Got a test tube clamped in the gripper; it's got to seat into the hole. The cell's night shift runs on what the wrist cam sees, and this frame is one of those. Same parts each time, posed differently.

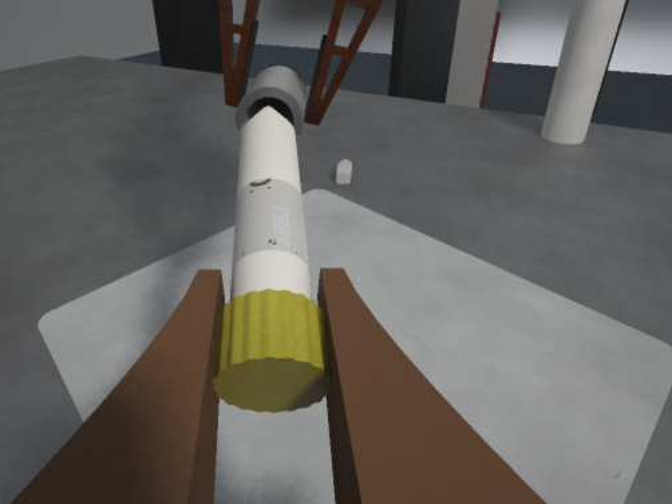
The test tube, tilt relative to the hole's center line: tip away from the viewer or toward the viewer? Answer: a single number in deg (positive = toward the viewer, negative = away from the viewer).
13

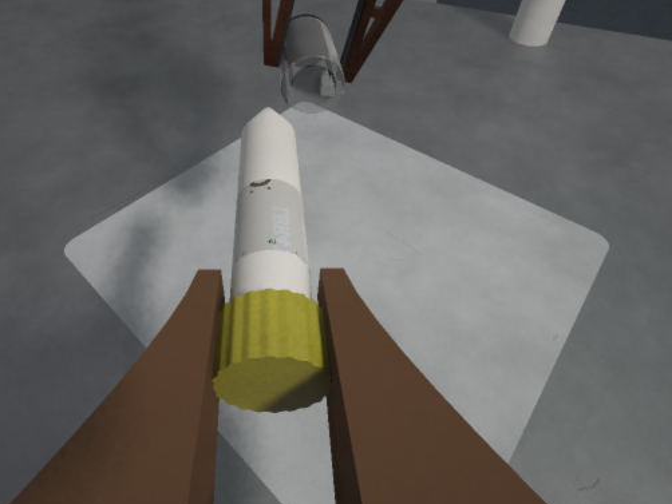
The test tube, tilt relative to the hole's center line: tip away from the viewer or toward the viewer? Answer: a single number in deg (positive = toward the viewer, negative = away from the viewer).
0

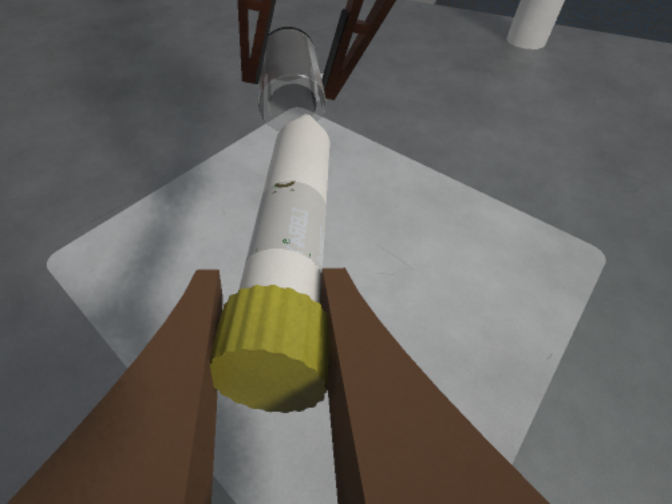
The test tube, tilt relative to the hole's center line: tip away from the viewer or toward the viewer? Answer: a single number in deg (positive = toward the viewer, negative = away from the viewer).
-4

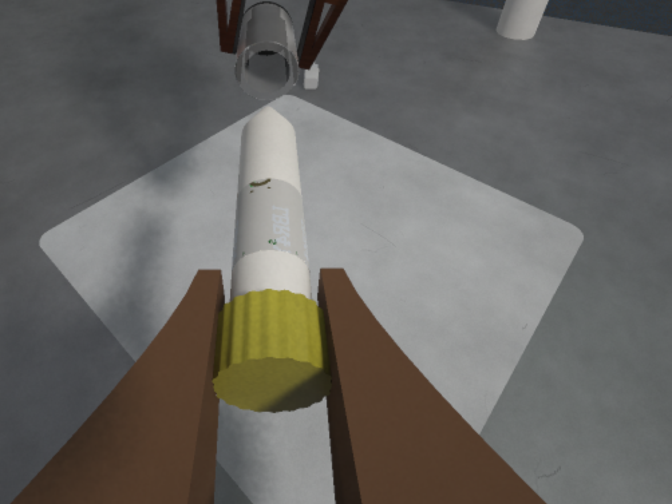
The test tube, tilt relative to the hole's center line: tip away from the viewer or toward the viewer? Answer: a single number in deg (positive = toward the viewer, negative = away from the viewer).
0

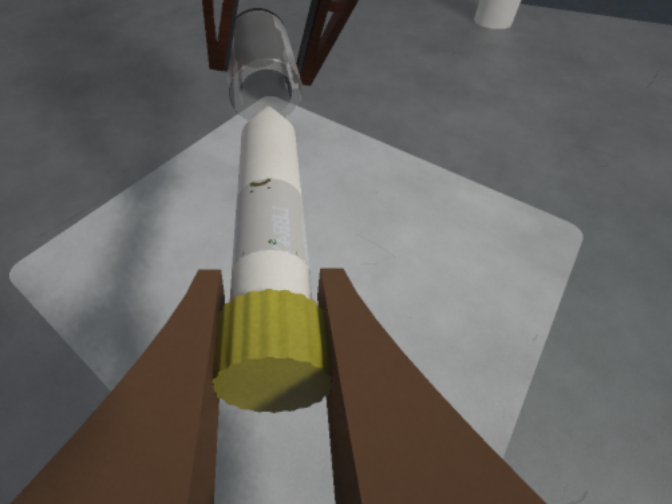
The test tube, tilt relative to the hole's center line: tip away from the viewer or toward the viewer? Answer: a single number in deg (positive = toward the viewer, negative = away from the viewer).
-2

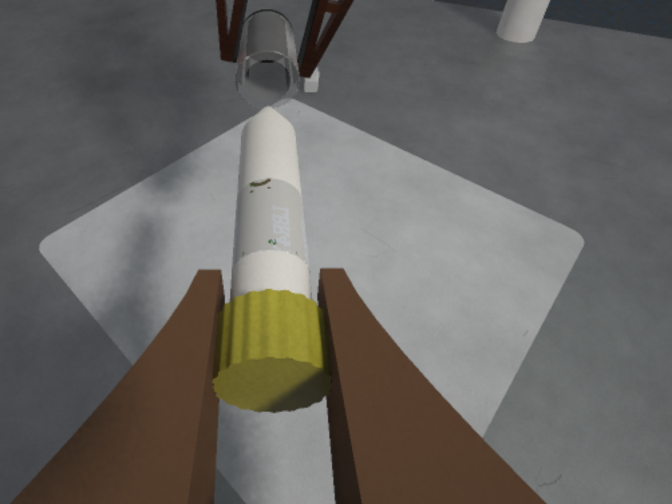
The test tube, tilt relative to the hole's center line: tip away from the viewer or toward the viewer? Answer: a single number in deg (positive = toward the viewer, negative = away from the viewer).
0

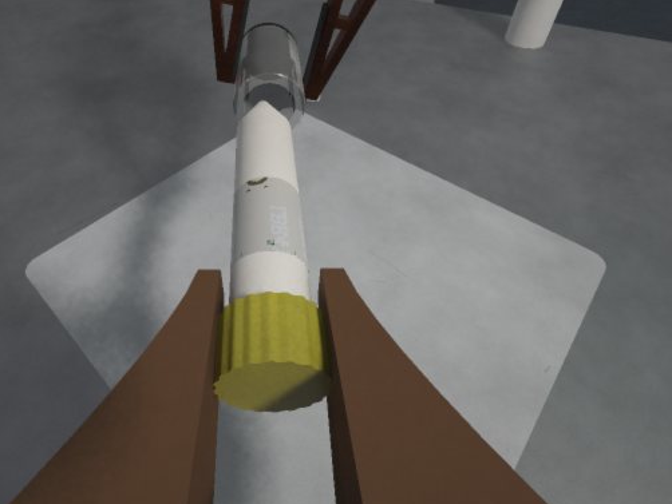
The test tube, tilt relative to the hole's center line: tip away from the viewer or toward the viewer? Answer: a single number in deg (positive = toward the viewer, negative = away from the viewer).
2

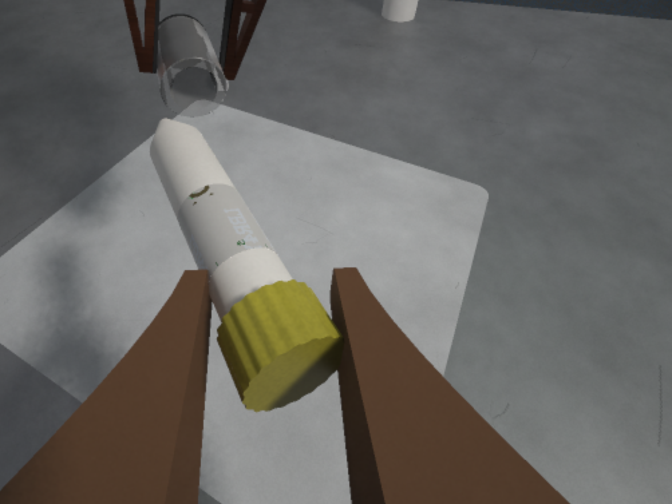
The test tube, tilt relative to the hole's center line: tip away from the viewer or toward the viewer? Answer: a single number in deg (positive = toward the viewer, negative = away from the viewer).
0
